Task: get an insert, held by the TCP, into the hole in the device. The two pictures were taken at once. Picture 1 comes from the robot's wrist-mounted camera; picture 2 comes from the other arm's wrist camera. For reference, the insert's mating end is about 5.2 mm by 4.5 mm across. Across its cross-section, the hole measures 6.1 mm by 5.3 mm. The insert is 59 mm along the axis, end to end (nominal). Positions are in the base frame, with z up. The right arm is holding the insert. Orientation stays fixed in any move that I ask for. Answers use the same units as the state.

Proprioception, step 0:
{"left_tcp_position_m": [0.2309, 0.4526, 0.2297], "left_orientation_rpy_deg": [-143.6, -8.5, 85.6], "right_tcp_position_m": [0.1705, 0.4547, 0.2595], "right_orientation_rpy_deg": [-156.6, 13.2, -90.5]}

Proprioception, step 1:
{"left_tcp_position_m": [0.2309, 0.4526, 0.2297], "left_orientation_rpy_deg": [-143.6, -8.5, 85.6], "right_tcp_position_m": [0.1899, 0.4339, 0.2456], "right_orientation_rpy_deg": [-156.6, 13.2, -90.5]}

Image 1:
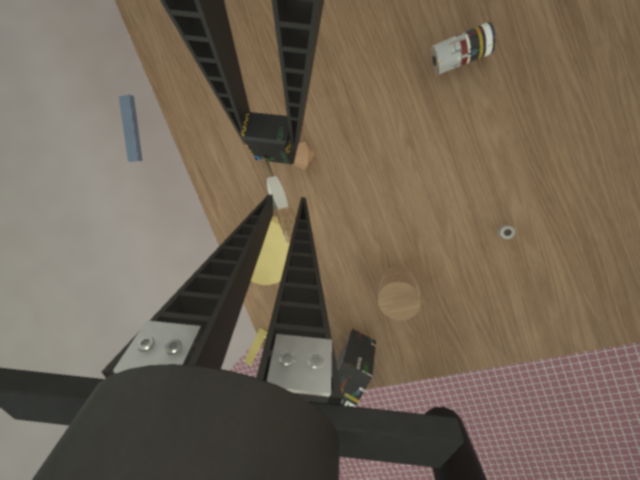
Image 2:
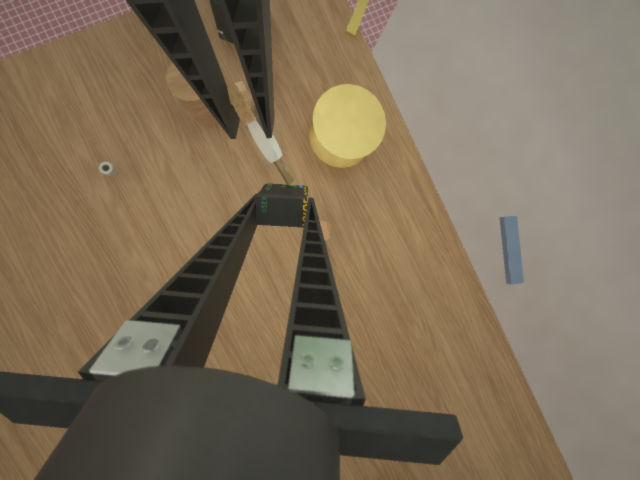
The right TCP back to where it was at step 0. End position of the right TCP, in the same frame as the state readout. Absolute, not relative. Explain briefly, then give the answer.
Now at [0.1899, 0.4339, 0.2456]
Move by [-0.0194, 0.0208, 0.0139]
x: 0.1899 - 0.0194 = 0.1705
y: 0.4339 + 0.0208 = 0.4547
z: 0.2456 + 0.0139 = 0.2595
Answer: [0.1705, 0.4547, 0.2595]
